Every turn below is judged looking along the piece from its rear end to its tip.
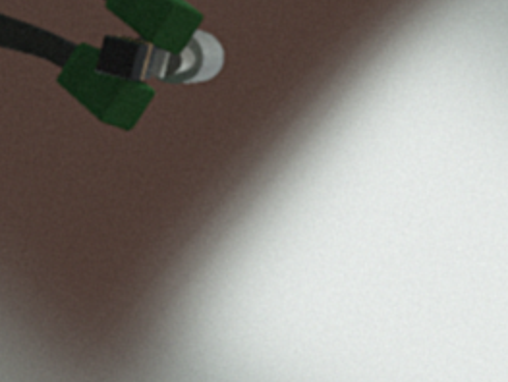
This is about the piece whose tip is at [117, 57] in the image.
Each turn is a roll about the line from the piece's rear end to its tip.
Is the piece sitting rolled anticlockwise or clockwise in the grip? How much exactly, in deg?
Clockwise, 17.8°

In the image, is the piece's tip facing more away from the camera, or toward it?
Toward

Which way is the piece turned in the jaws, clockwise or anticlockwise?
Clockwise
